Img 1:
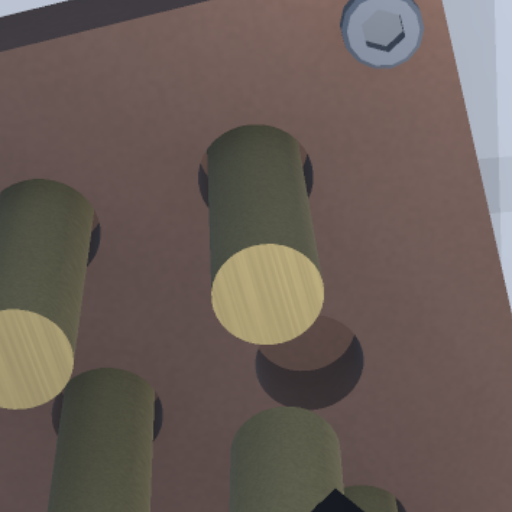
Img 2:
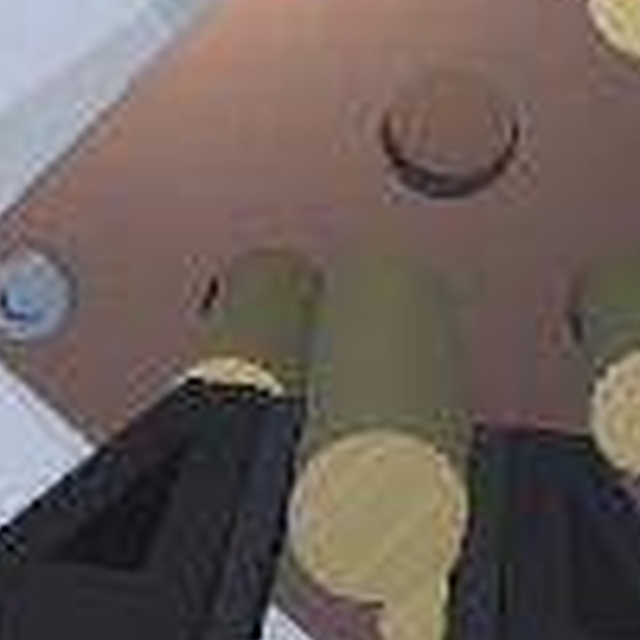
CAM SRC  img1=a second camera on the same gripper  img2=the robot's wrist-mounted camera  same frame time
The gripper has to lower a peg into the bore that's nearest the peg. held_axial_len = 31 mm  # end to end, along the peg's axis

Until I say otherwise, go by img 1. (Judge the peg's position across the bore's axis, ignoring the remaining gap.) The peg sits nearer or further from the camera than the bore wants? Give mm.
Nearer, 6.3 mm.
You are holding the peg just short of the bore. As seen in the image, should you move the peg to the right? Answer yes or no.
Yes
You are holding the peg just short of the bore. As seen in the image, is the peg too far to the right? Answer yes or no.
No
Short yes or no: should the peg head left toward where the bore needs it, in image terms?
No
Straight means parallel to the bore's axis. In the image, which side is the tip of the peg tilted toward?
Right
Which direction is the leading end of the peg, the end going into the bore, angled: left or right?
right
